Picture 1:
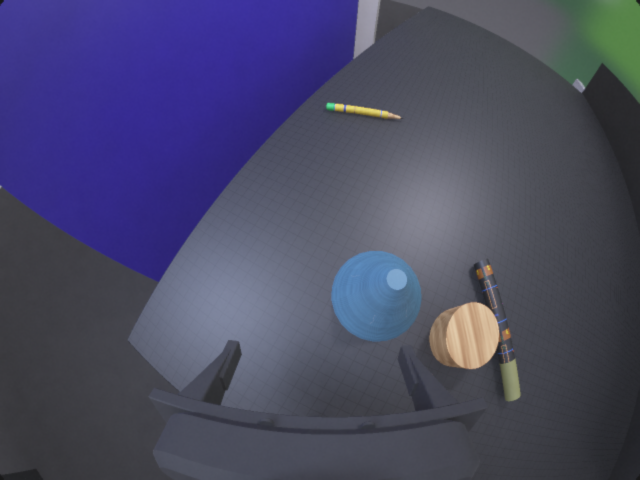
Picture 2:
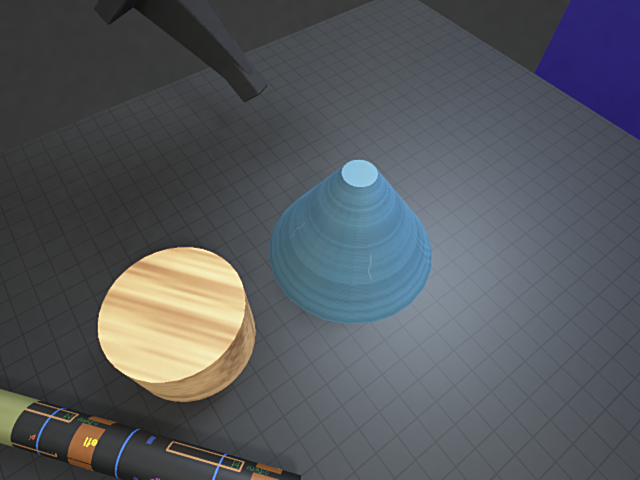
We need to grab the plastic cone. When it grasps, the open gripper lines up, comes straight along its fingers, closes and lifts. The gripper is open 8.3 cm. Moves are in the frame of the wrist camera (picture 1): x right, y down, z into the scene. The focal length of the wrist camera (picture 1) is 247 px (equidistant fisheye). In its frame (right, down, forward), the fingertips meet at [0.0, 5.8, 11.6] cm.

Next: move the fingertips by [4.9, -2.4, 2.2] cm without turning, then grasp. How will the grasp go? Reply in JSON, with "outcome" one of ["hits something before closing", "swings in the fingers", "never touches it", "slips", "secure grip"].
{"outcome": "never touches it"}
